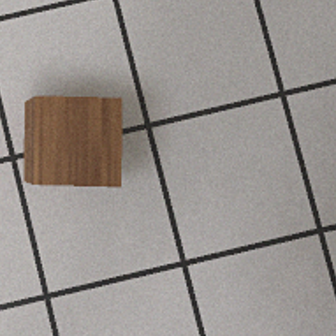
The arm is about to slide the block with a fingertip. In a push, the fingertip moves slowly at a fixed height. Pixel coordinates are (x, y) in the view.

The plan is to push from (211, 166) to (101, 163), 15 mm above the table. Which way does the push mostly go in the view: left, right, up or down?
left

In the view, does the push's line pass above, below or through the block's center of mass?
Below it

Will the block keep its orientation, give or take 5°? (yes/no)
no
